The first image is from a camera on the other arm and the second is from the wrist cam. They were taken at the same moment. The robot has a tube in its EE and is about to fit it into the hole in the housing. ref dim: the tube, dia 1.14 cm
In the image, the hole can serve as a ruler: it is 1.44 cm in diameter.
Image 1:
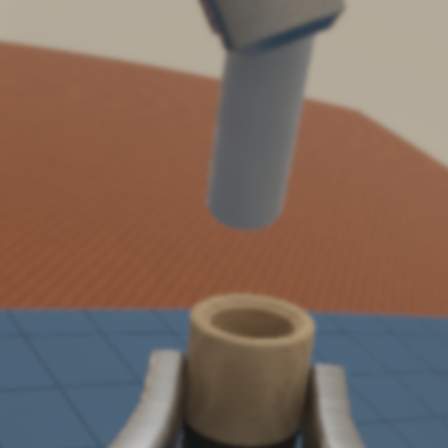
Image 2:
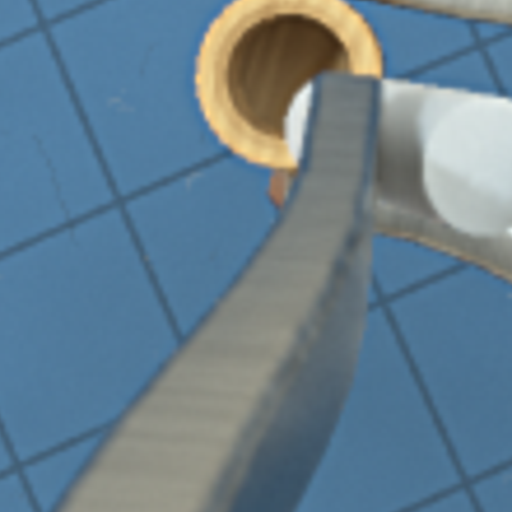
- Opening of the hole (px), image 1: [253, 317]
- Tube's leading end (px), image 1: [243, 209]
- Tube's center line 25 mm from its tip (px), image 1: [266, 66]
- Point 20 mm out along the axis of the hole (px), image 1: [266, 204]
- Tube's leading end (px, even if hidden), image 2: [336, 128]
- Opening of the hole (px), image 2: [288, 76]
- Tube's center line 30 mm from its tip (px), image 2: [444, 155]
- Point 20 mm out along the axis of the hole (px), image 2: [275, 79]
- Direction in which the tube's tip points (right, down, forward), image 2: [-0.40, -0.20, 0.90]
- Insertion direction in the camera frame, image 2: [-0.05, -0.18, 0.98]
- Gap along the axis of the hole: 21 mm
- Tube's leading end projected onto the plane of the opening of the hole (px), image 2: [344, 120]
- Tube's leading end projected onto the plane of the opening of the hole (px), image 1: [230, 333]
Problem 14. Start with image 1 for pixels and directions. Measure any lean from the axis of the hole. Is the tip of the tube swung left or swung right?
It's swung left.
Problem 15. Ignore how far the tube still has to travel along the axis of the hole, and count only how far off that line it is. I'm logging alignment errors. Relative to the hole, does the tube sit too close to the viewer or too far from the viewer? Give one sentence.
It sits too close to the viewer.
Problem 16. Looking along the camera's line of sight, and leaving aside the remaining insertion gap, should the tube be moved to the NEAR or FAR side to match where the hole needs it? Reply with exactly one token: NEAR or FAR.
FAR
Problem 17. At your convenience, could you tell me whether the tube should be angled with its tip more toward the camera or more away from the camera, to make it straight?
Toward
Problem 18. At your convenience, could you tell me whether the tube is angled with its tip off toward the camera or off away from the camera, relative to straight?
Away
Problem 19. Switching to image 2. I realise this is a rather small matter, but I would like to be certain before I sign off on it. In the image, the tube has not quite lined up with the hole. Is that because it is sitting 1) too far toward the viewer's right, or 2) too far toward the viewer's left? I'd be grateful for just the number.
1
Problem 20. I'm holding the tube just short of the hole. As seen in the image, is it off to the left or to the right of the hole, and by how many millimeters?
To the right, 6 mm
